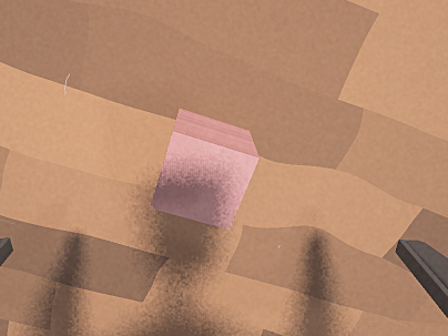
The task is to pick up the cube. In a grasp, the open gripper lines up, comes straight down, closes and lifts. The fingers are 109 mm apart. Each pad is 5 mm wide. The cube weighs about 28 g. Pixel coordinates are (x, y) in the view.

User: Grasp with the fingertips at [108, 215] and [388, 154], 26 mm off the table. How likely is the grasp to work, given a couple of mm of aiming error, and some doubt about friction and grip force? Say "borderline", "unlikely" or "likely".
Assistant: borderline
